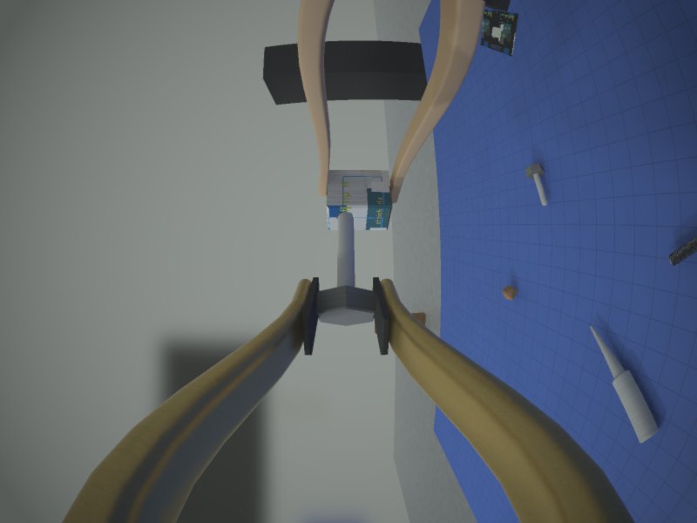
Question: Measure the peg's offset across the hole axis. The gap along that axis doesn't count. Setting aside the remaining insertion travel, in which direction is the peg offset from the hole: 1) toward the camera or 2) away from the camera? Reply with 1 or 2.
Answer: 1
